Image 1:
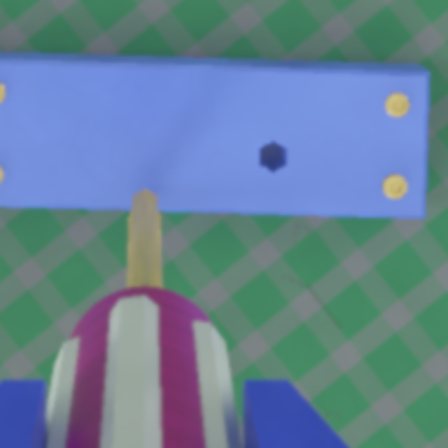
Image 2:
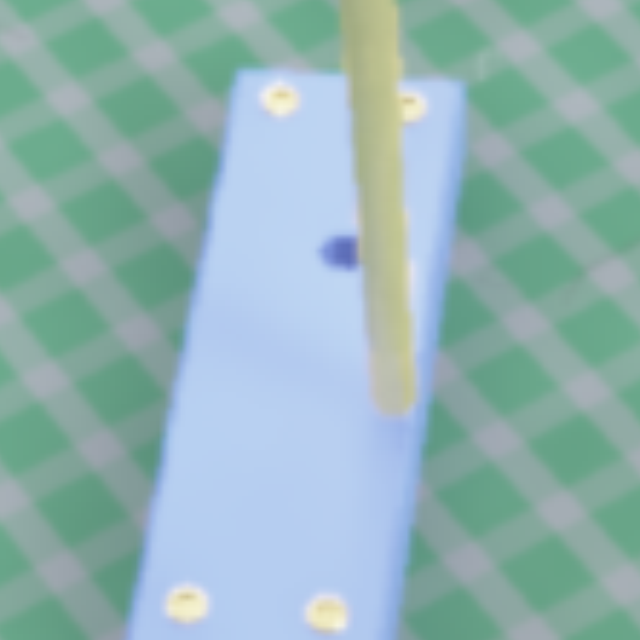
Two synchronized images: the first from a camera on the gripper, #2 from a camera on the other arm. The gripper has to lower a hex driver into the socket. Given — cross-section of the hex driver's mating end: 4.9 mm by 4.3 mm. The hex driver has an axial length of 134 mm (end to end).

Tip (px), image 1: (144, 202)
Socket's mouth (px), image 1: (273, 156)
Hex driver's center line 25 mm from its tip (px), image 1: (144, 242)
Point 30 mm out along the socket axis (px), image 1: (291, 199)
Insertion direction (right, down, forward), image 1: [-0.01, 0.01, 1.00]
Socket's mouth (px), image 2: (343, 251)
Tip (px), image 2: (394, 402)
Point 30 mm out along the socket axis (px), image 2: (326, 39)
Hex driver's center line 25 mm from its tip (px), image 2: (382, 230)
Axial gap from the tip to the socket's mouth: 1.8 mm
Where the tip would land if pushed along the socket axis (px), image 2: (394, 414)
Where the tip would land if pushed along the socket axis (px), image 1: (144, 199)

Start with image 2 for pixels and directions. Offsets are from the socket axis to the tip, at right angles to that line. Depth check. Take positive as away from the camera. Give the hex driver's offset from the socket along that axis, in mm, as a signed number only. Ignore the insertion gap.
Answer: -22.3

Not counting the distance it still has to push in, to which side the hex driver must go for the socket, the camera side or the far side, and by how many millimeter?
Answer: To the far side, 22.3 mm.
